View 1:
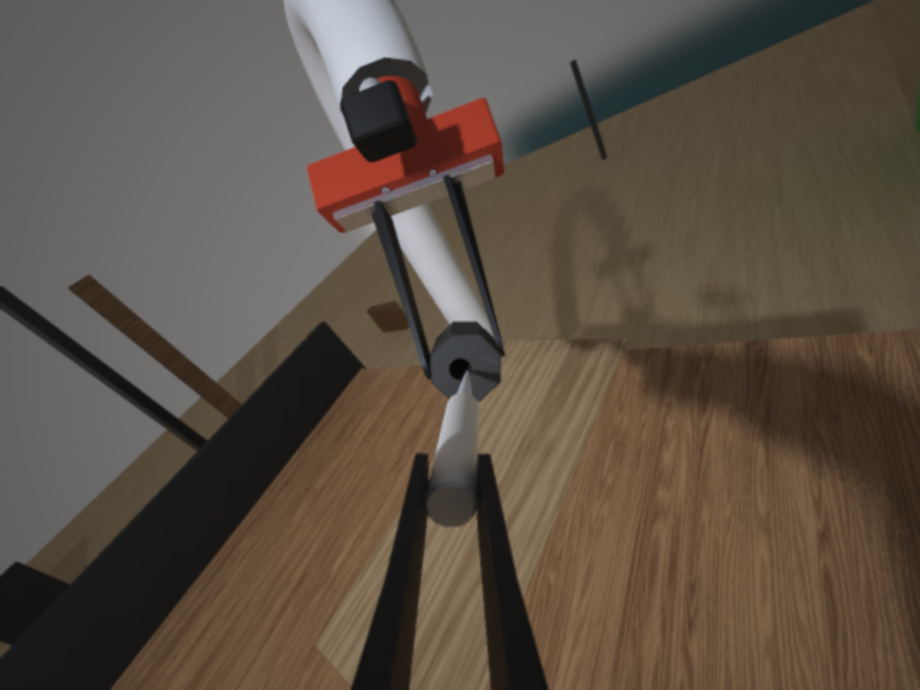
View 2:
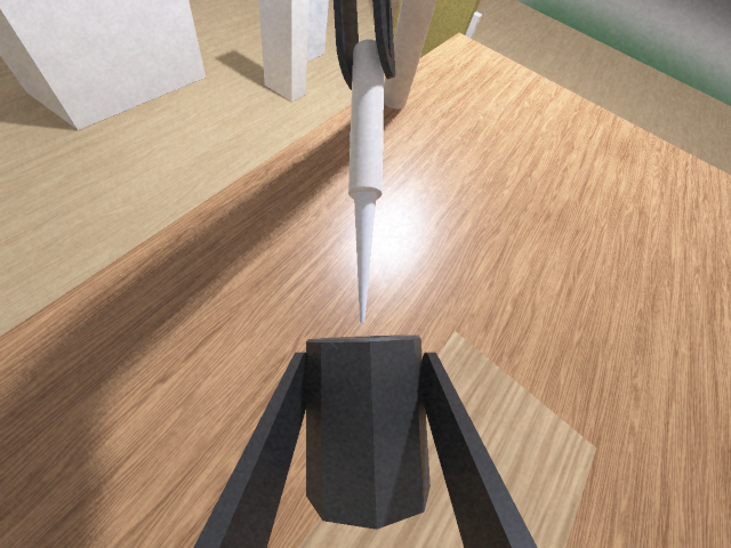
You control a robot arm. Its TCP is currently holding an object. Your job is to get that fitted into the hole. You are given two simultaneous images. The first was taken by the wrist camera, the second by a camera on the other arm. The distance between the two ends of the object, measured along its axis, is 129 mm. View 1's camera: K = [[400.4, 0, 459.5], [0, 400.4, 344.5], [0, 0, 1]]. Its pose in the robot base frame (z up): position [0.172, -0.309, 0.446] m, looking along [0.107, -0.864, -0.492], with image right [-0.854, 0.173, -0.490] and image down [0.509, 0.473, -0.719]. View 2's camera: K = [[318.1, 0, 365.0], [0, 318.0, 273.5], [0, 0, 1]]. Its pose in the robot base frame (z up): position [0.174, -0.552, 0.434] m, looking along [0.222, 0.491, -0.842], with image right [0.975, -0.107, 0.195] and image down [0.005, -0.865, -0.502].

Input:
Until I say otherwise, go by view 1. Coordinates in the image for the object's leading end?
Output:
(467, 372)

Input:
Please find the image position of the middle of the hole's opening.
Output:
(460, 369)

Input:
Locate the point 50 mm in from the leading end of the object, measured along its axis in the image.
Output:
(463, 403)

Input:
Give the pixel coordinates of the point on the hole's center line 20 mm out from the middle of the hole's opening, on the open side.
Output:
(460, 378)

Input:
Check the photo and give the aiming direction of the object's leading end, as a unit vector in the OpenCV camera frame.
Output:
[0.06, -0.22, 0.97]

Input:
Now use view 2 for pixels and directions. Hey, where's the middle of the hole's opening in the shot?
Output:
(372, 336)

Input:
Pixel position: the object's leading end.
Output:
(362, 322)

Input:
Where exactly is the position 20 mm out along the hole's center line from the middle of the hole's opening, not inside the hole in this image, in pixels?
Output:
(370, 287)

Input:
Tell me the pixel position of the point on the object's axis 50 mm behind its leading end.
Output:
(365, 206)

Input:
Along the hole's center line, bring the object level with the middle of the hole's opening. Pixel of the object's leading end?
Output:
(362, 337)

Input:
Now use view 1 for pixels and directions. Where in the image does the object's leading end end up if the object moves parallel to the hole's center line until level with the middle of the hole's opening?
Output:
(467, 370)

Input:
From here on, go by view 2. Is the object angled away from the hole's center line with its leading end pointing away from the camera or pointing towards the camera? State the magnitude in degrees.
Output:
towards, 1°

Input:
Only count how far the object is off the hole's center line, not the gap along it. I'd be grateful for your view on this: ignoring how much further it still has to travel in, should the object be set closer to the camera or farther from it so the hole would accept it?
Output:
closer

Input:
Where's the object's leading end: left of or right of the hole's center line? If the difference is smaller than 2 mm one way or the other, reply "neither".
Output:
left

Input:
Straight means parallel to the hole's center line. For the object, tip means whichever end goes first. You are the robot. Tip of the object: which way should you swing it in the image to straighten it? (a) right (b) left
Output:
a

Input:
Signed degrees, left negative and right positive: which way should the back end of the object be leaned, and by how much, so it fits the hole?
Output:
-3°

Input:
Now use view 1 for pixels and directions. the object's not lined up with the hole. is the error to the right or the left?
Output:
to the right

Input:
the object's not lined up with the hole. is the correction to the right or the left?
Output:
to the left
